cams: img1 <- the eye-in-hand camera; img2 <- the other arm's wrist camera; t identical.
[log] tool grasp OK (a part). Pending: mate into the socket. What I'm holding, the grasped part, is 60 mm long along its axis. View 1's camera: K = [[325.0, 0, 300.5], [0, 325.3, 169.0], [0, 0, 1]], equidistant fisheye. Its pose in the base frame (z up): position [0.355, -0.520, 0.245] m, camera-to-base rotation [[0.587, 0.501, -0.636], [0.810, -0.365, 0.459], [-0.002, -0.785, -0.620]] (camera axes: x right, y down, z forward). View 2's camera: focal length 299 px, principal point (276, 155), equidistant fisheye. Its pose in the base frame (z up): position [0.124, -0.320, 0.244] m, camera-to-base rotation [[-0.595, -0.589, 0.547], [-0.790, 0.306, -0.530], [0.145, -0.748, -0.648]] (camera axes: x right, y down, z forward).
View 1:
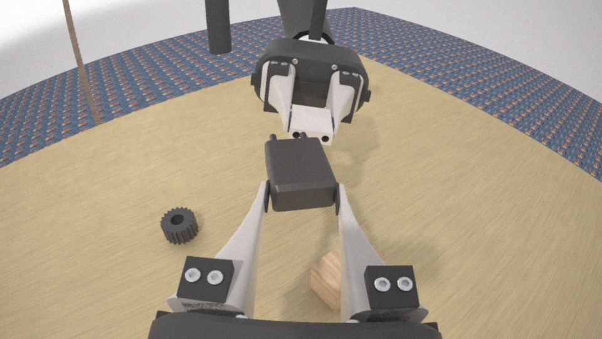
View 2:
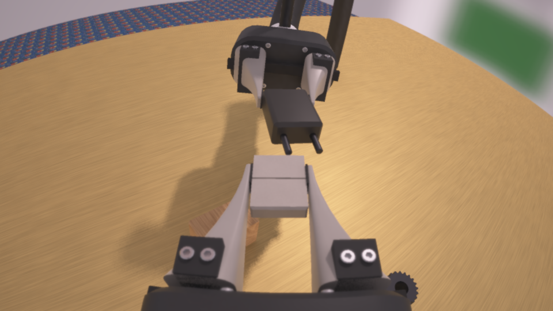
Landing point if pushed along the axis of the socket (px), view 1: (288, 131)
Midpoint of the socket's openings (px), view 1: (310, 136)
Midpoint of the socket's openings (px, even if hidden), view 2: (278, 161)
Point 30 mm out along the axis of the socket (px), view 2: (278, 128)
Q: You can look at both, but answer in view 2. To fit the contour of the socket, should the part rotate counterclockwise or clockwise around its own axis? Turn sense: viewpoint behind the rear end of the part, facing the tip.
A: Clockwise
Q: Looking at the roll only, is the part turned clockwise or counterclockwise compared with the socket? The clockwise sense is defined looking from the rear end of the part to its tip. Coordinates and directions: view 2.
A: Counterclockwise
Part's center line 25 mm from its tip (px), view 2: (294, 126)
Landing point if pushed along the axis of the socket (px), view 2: (305, 158)
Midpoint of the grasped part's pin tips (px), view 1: (287, 135)
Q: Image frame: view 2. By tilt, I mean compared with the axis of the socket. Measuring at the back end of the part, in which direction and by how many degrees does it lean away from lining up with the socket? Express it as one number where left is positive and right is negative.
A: +11°
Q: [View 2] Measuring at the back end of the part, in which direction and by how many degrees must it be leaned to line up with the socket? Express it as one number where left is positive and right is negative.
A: -11°
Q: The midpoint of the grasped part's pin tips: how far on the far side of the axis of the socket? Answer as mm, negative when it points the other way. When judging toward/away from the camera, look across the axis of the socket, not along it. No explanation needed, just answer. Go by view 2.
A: -0.9
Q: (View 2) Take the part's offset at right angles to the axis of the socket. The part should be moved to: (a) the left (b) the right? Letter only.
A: a
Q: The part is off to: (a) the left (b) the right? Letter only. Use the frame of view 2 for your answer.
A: b
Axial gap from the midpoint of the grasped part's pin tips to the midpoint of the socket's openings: 5.1 mm
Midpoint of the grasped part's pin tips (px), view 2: (304, 152)
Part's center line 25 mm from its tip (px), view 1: (294, 157)
